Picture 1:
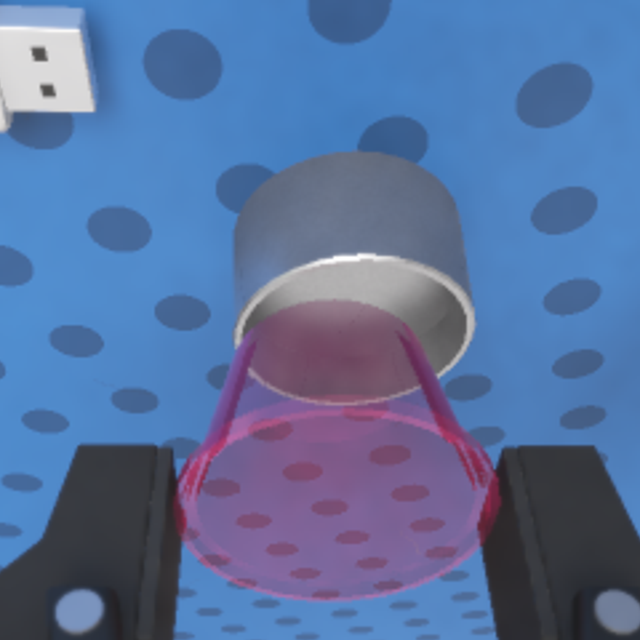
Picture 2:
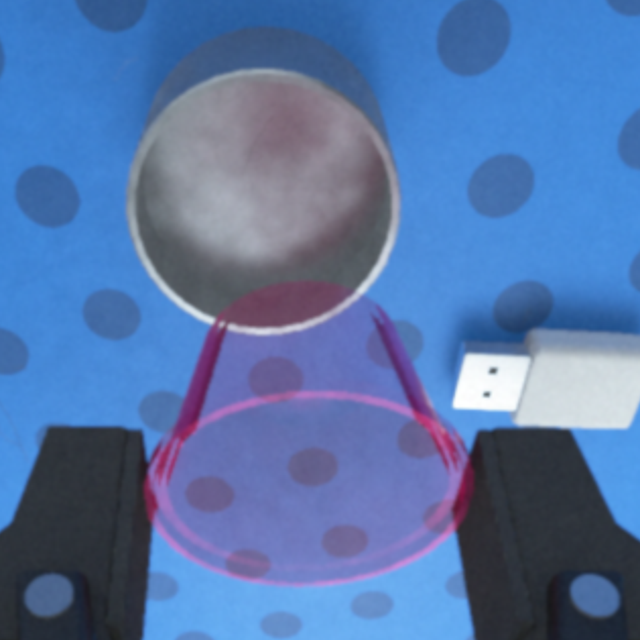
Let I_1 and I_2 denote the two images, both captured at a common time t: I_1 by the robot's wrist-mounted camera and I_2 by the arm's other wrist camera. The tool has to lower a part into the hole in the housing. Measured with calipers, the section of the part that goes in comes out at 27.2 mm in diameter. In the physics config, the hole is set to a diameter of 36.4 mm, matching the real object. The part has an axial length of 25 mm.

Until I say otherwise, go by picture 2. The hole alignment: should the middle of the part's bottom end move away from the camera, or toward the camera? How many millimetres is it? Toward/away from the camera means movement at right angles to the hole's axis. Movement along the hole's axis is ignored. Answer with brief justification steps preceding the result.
Picture 2: leading end at (300, 358), hole at (263, 217)
Picture 1: leading end at (328, 376), hole at (353, 341)
Let g be the gap along the axis, d the offset away from picture 2's camera, and s the offset to the right in picture 2
s ≈ 5.1 mm
In picture 2 it looks 18.4 mm out along the axis: 0.41 g + 0.91 d - 0.05 s = 18.4
In picture 1 it looks 4.5 mm out along the axis: 0.8 g - 0.59 d - 0.06 s = 4.5
Solving: g = 15.9 mm, d = 13.4 mm
Answer: toward, 13.4 mm

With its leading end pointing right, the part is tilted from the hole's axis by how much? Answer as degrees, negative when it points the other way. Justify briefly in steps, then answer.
Leading end at (300, 358)
20 mm back along its center line: (306, 473)
If it were straight, that would be at (304, 451)
The difference has a component of 2.9 px right
At about 8.22 px/mm, that's 2.9 / 8.22 = 0.4 mm
Its rear end leans asin(0.4 / 20) = 1° that way, so its leading end points left
Answer: -1

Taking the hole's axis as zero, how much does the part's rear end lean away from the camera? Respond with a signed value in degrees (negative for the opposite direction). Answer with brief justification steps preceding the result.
If it were straight, the part would be seen about 33° from end-on
It's seen about 45° from end-on
Its rear end leans 45 - 33 = 12° away from the camera, so its leading end points toward the camera
Answer: 12

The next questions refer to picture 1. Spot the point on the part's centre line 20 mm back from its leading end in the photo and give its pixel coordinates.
(334, 490)

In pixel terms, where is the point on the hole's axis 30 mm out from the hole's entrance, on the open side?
(366, 508)

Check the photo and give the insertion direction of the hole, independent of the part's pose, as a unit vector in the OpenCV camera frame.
[-0.03, -0.90, 0.44]

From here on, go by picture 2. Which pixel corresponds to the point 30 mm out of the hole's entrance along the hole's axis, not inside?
(259, 330)

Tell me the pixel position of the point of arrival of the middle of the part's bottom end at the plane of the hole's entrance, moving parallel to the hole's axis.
(298, 300)

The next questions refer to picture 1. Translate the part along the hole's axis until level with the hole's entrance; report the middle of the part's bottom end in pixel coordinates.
(323, 287)
